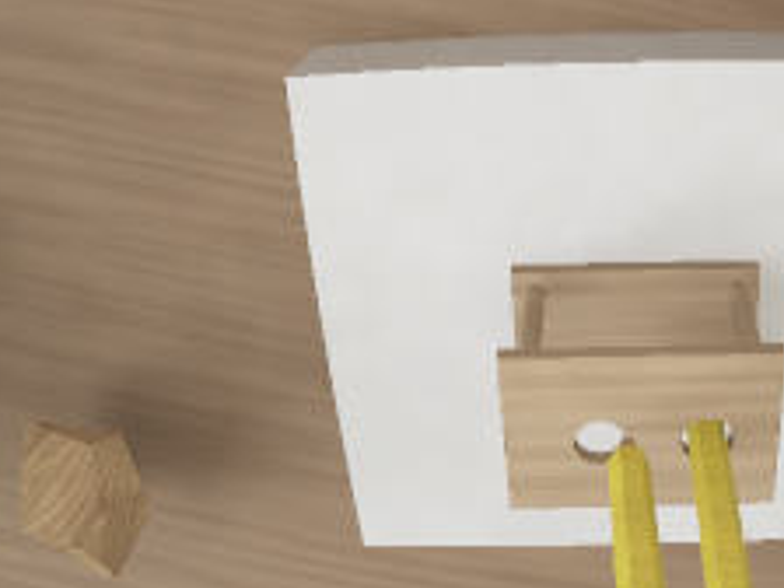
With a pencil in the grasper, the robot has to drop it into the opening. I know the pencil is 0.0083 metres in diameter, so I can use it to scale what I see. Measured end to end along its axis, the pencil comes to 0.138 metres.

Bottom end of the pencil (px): [626, 435]
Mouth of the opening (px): [600, 443]
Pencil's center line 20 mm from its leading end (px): [631, 487]
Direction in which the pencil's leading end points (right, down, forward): [-0.04, -0.42, 0.91]
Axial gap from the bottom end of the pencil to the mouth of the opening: 1.6 mm
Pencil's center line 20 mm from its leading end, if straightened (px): [628, 495]
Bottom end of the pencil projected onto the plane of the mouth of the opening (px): [625, 431]
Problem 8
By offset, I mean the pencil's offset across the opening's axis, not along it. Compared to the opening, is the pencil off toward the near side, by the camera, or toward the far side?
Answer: Toward the near side, 3.0 mm.
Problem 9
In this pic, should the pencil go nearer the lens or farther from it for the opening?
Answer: Farther
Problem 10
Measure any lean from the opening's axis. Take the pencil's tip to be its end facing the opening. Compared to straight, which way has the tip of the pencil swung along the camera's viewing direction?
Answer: Away from the camera
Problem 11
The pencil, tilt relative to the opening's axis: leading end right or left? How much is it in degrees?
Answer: 1° left
